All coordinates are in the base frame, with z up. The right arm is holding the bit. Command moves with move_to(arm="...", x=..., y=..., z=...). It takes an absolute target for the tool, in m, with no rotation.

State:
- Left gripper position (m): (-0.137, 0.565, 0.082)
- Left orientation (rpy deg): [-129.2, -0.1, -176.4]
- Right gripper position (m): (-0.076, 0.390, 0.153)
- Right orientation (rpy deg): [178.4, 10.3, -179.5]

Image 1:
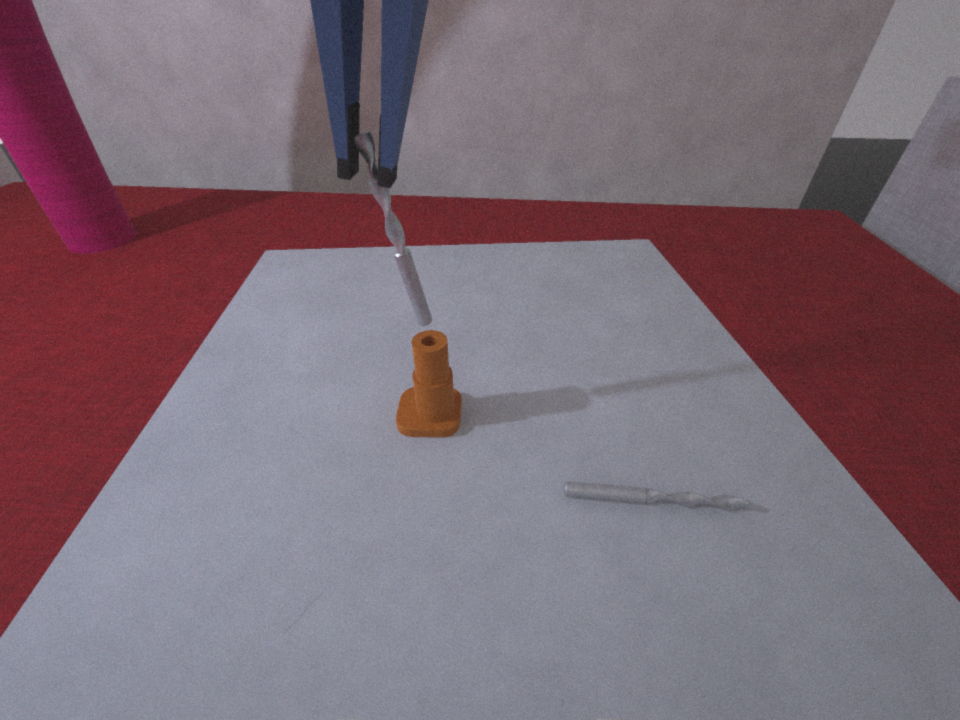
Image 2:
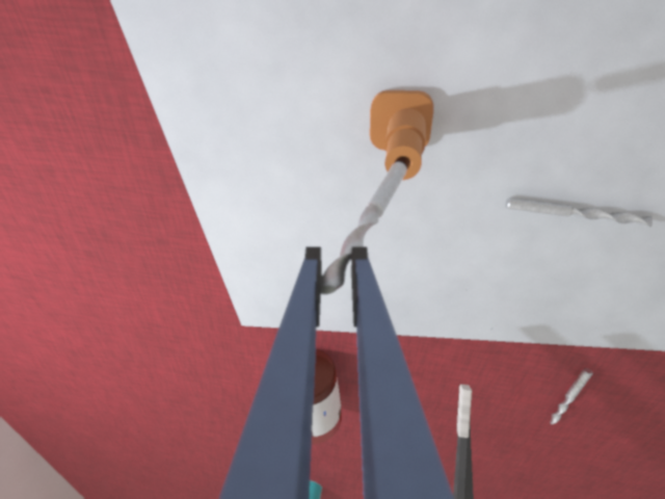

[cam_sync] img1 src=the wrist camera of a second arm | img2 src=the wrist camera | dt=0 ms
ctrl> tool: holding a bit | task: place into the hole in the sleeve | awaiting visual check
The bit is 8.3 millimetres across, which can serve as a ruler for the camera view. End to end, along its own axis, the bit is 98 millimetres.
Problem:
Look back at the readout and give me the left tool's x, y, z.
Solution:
(-0.137, 0.565, 0.082)

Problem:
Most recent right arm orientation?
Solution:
[178.4, 10.3, -179.5]

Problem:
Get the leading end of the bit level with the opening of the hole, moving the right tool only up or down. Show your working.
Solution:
Now at (-0.076, 0.390, 0.153)
Move by (0.000, 0.000, -0.011)
x: -0.076 + 0.000 = -0.076
y: 0.390 + 0.000 = 0.390
z: 0.153 - 0.011 = 0.142
Answer: move_to(arm="right", x=-0.076, y=0.390, z=0.142)
